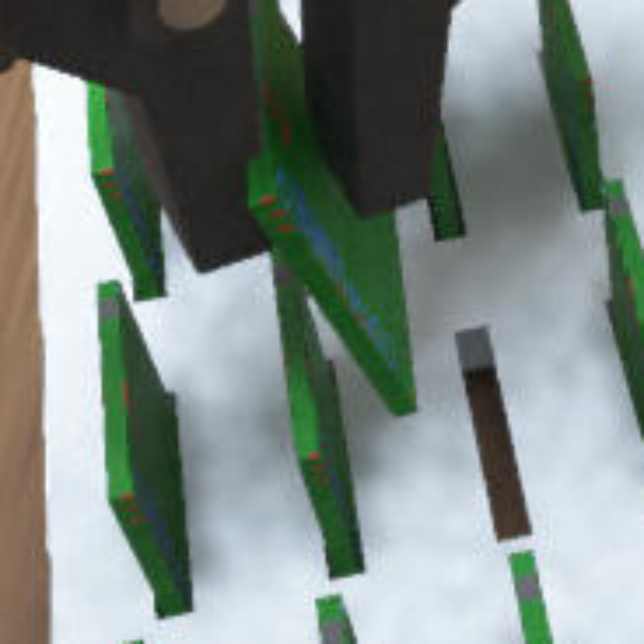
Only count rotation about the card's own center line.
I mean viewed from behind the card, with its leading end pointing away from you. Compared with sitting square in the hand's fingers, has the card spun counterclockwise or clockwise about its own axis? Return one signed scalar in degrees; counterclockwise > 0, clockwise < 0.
-21
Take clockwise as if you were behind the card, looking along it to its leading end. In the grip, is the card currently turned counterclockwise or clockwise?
Clockwise
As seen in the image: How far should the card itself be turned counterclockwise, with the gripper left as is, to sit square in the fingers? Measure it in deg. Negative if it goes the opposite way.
21
